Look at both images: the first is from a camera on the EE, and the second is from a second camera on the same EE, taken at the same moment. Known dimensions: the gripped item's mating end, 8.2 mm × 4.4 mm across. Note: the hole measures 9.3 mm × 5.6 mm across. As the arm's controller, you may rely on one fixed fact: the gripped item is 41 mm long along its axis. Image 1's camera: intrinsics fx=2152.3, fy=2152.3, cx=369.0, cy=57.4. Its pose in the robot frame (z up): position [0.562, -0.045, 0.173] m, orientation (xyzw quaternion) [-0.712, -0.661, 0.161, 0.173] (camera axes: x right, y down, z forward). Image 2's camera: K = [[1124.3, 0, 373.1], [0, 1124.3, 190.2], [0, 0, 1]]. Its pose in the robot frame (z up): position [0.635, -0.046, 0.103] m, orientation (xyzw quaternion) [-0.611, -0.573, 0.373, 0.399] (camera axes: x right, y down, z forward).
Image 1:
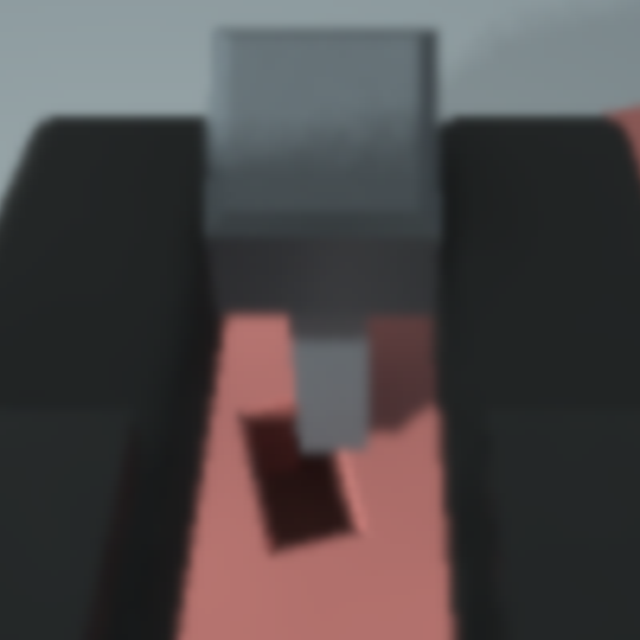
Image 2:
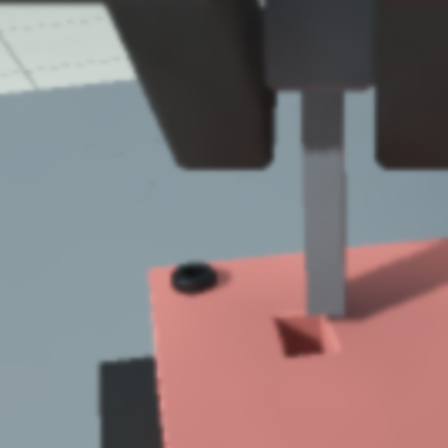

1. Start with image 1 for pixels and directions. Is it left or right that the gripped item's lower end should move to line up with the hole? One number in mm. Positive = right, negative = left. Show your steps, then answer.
Leading end at [335, 389], hole at [299, 469]
Gap along the axis ≈ 1.6 mm
Pushed straight in, it lands at [335, 397]
Its miss has a component of 40.4 px right
Scale that way ≈ 15.07 px/mm
Offset = 40.4 / 15.07 = 2.7 mm
Answer: -2.7
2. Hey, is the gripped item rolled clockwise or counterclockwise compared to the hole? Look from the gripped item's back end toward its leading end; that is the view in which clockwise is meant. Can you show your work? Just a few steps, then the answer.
Across its leading end, its midline runs from [301, 389] to [368, 389]
Matched to the hole, that would run from [302, 397] to [367, 382]
So it's rolled about 14° clockwise
Answer: clockwise
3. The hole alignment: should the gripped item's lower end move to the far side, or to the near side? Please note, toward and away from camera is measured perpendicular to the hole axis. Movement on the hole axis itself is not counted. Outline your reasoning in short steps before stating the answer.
Image 1: leading end at [335, 389], hole at [299, 469]
Image 2: leading end at [326, 299], hole at [305, 331]
Let g be the gap along the axis, d the offset away from image 1's camera, and s the offset to the right in image 1
s ≈ 2.7 mm
In image 1 it looks 4.9 mm out along the axis: 0.29 g + 0.96 d - 0.03 s = 4.9
In image 2 it looks 3.8 mm out along the axis: 0.86 g + 0.51 d = 3.8
Solving: g = 1.6 mm, d = 4.7 mm
Answer: near side
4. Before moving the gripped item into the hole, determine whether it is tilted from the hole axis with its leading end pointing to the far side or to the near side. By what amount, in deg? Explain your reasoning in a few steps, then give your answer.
If it were straight, the gripped item would be seen about 19° from end-on
It's seen about 19° from end-on
Its back end leans 19 - 19 = 0°
Answer: 0 deg
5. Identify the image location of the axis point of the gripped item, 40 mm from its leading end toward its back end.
[323, 130]
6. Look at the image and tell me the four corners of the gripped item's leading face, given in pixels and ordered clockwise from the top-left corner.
[302, 331], [368, 331], [368, 450], [300, 450]
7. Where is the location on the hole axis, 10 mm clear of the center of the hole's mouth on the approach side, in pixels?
[295, 423]
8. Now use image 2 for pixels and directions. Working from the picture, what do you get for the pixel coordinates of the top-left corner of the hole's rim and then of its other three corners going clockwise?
[275, 315], [321, 309], [336, 349], [288, 355]
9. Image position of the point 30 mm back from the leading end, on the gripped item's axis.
[322, 60]
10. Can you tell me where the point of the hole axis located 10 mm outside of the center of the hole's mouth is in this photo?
[303, 256]
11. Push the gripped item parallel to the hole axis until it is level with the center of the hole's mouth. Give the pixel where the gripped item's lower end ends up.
[327, 310]
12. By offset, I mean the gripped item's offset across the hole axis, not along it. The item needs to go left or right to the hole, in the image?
Left
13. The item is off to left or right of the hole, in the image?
Right
